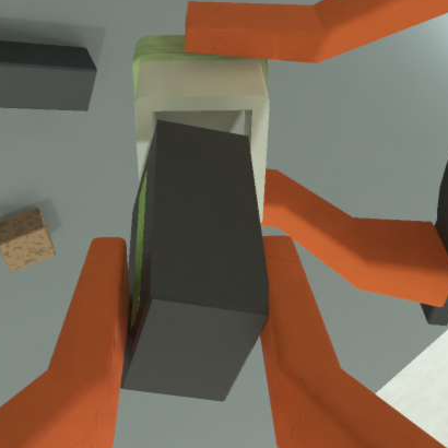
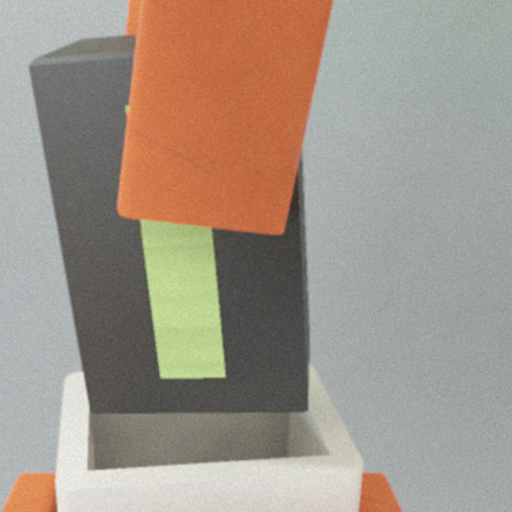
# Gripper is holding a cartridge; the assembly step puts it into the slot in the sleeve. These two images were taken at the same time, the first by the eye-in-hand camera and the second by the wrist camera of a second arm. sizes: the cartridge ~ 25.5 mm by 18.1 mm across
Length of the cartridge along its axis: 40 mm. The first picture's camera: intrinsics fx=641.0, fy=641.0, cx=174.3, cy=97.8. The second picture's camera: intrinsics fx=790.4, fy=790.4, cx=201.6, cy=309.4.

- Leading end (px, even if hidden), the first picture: (187, 173)
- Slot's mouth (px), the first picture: (201, 166)
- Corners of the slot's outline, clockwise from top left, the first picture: (151, 111), (252, 109), (247, 215), (156, 216)
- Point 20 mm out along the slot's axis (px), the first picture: (204, 231)
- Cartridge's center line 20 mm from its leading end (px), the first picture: (189, 250)
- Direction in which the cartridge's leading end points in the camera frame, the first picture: [0.00, -0.59, 0.80]
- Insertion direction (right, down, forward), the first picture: [0.01, -0.52, 0.86]
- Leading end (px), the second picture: (207, 376)
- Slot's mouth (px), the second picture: (200, 416)
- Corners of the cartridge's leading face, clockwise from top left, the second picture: (127, 347), (306, 343), (303, 412), (96, 413)
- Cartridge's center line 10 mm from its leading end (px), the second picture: (199, 303)
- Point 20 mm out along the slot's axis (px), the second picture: (200, 264)
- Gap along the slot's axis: 3.9 mm
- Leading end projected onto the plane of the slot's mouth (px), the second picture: (207, 403)
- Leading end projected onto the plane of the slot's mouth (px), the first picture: (187, 161)
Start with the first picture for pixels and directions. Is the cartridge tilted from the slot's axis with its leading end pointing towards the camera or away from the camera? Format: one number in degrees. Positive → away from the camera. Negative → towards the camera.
-5
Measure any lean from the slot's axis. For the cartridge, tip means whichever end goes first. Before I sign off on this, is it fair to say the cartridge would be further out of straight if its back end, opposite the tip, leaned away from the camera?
Yes
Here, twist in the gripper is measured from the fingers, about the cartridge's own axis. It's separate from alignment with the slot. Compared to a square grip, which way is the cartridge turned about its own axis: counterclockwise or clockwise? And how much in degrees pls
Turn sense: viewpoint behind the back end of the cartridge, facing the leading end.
14° clockwise
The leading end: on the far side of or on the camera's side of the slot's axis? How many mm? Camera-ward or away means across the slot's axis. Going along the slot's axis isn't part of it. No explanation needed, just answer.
1.2 mm to the camera's side
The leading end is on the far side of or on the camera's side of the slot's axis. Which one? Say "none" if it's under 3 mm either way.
none
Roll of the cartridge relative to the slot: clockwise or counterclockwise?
Clockwise
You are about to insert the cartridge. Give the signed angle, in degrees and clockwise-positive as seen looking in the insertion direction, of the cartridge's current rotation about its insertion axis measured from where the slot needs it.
+14°
